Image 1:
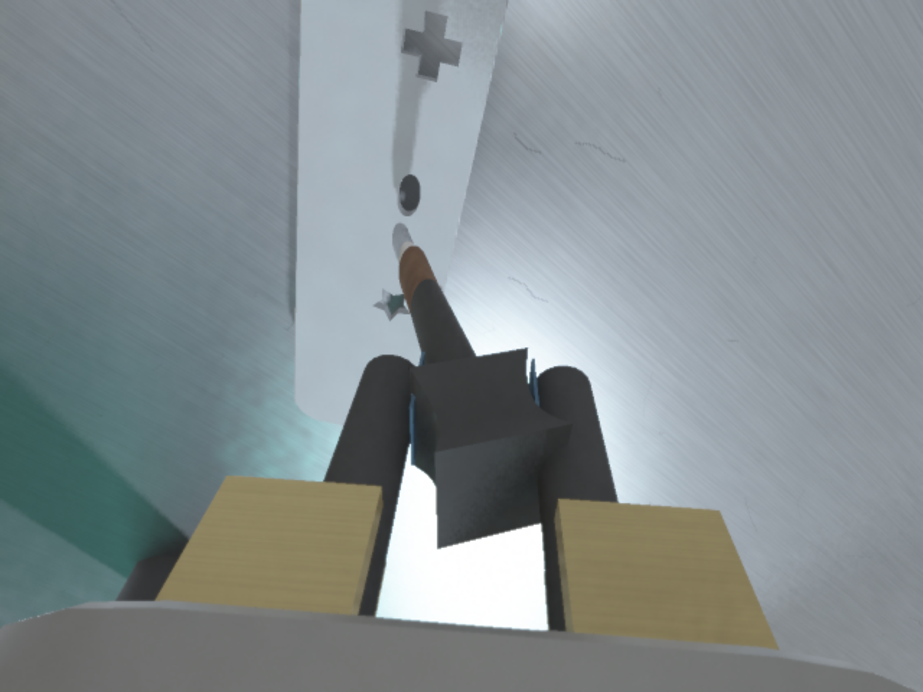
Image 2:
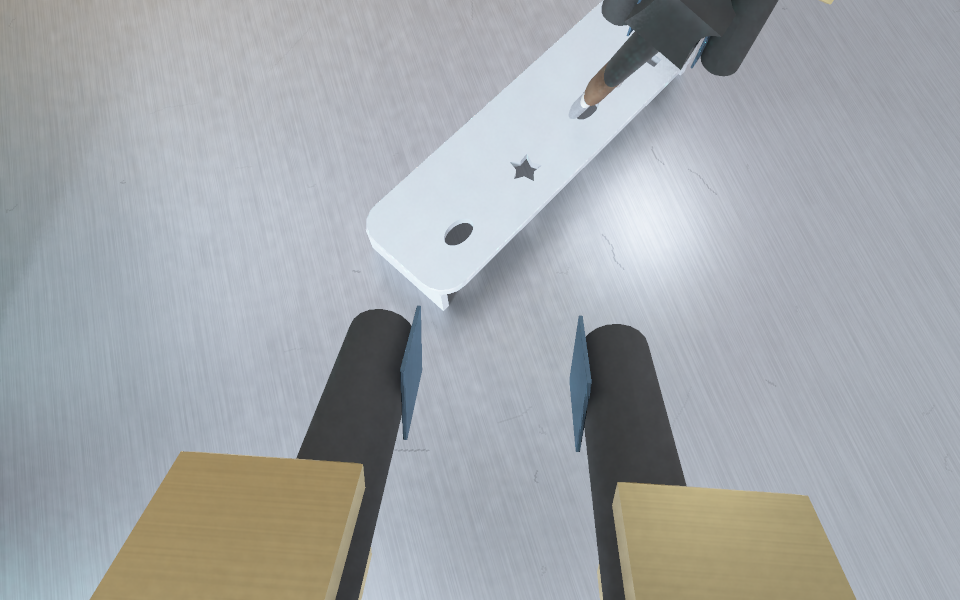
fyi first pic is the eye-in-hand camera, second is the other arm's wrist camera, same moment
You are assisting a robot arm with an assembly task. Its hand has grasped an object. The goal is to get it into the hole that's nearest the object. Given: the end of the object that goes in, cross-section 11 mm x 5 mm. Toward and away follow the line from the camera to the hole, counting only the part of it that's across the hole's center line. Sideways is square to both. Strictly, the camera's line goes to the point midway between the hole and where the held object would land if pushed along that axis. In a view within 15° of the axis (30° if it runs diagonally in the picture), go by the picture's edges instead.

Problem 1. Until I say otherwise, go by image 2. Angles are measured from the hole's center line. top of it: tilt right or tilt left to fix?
left
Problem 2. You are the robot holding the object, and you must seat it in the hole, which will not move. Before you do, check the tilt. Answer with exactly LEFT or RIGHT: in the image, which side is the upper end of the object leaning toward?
RIGHT
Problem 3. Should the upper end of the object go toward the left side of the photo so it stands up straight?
Yes
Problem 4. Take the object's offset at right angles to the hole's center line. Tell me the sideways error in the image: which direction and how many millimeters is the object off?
Left, 4 mm
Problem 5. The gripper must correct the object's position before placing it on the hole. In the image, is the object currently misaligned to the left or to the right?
To the left
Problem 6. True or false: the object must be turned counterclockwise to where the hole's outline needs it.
False
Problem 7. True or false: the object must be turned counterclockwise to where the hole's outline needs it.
False
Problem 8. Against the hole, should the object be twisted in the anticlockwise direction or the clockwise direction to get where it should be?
clockwise
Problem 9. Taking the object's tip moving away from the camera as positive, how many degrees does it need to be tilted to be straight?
-9°
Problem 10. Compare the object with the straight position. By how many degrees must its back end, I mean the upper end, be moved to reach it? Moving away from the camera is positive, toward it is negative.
+9°
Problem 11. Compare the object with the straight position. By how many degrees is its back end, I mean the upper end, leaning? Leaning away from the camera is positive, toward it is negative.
-9°
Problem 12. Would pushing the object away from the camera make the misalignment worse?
No
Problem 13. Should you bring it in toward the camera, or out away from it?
Out away from it
